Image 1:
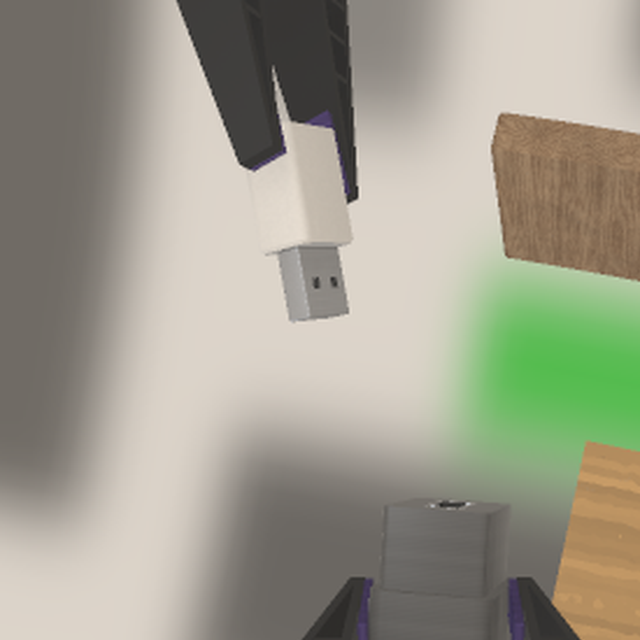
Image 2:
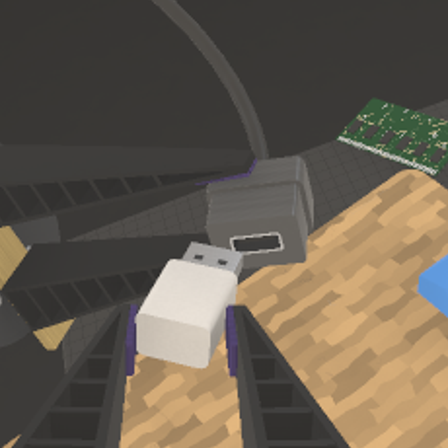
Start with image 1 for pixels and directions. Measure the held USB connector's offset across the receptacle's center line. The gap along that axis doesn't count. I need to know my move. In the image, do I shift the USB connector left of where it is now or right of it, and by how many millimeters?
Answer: Right of it, 23.4 mm
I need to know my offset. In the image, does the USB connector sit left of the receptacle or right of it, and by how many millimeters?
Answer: Left of it, 23.4 mm
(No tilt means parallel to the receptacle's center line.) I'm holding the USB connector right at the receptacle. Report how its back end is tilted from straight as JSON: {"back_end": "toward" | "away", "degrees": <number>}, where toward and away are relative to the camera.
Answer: {"back_end": "toward", "degrees": 4}
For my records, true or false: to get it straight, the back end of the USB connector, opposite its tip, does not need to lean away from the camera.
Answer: False
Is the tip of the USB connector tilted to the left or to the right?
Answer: The tip is tilted to the right.
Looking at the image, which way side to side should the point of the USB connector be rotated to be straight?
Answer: Left
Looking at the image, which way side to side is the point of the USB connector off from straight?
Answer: Right
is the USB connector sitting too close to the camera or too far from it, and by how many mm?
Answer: too far from the camera, 4.7 mm
